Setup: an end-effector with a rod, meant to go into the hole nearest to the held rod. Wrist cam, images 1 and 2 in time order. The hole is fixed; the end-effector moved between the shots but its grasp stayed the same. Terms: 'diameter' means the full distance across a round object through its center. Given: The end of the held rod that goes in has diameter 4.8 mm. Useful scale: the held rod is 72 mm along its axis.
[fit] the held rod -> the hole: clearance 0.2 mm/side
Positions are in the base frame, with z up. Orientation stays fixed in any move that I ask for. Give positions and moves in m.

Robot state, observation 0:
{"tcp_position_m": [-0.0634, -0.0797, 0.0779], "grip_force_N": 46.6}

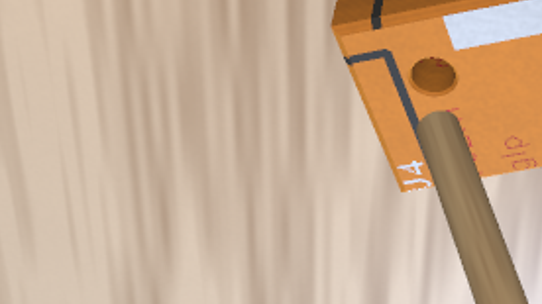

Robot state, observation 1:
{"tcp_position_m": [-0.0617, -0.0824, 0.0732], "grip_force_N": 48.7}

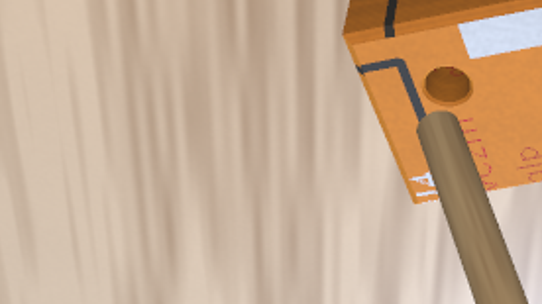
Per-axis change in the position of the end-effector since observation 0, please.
[0.0017, -0.0027, -0.0047]
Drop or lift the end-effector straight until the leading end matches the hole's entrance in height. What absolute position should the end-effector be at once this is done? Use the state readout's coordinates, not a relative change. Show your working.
Now at [-0.0617, -0.0824, 0.0732]
Move by [0.0000, 0.0000, -0.0072]
x: -0.0617 + 0.0000 = -0.0617
y: -0.0824 + 0.0000 = -0.0824
z: 0.0732 - 0.0072 = 0.0660
Answer: [-0.0617, -0.0824, 0.0660]
